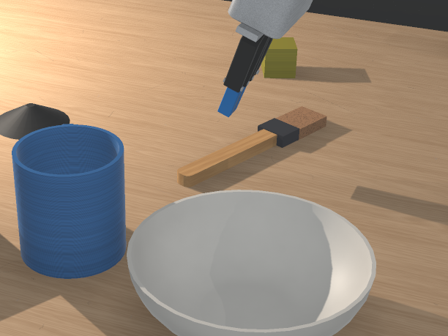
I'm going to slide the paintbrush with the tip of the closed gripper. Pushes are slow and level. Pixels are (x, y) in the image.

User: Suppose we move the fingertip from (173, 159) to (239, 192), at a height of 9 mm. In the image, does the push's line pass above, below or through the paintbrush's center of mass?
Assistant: Below it

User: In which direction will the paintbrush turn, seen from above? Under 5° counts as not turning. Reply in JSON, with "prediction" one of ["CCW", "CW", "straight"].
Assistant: {"prediction": "CCW"}
